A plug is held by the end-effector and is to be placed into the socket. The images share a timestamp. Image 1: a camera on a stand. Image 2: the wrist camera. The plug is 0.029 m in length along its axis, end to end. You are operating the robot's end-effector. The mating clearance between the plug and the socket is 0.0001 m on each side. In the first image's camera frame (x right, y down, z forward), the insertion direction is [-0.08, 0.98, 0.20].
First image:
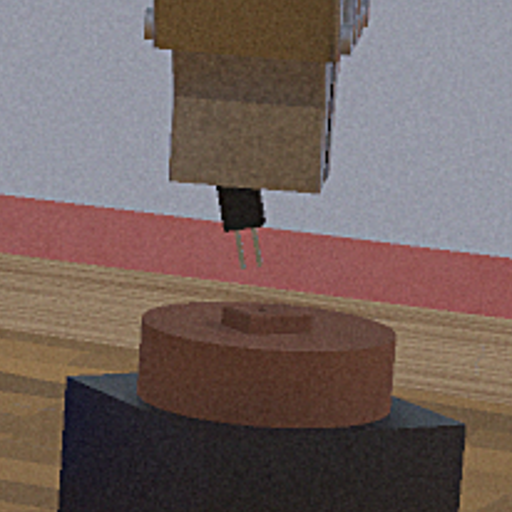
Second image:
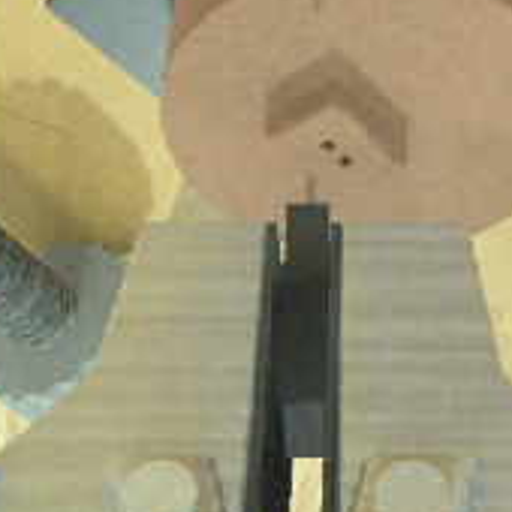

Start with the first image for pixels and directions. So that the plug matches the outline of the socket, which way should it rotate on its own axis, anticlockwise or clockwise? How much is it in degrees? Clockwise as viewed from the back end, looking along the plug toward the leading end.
36 degrees anticlockwise

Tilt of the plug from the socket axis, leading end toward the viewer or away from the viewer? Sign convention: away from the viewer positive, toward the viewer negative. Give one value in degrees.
-3

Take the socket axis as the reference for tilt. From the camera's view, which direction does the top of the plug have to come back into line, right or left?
Right

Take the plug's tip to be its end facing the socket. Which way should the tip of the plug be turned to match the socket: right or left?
Left

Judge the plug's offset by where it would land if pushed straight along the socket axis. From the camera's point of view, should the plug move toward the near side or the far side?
Toward the far side.

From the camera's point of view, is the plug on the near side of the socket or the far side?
The near side.

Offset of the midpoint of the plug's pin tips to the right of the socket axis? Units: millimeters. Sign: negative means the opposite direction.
-3

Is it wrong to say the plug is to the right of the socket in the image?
Yes
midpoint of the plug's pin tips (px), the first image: (251, 267)
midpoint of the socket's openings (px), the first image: (267, 308)
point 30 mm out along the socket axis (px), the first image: (282, 111)
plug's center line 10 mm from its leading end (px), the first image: (240, 201)
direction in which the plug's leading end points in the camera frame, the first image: [0.16, 0.98, 0.15]
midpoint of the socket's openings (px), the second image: (336, 154)
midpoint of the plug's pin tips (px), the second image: (311, 188)
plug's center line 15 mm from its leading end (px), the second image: (308, 300)
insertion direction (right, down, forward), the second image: [0.00, -0.85, 0.53]
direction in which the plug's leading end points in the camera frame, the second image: [-0.03, -0.70, 0.72]
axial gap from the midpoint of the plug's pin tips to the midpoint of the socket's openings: 6 mm
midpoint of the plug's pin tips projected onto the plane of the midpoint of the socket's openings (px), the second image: (313, 134)
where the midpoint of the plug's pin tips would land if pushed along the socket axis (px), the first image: (248, 309)

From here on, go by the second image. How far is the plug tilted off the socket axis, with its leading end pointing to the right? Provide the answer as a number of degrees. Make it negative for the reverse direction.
-1
